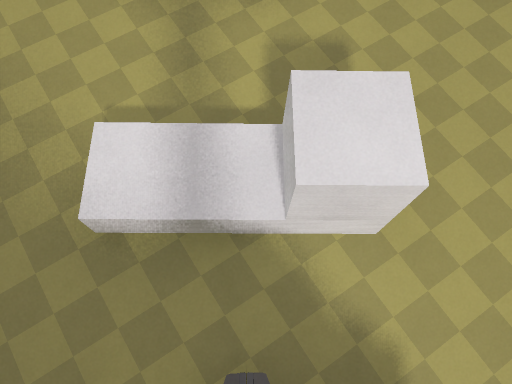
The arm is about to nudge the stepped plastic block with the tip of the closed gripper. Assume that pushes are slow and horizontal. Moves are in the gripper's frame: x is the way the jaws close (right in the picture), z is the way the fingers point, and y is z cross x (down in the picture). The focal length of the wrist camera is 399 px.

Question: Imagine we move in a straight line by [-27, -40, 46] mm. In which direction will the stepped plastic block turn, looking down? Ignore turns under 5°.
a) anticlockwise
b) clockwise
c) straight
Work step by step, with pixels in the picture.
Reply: The push goes from [246, 378] to [160, 180].
In the picture, it goes mostly up.
The center of mass is at [274, 168]. Projected to the push's height, it's at [272, 179].
The push's line passes left of the center of mass.
Pushing up, left of the center of mass, turns it clockwise.
Answer: b

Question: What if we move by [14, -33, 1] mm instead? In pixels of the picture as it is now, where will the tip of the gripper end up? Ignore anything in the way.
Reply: [300, 284]
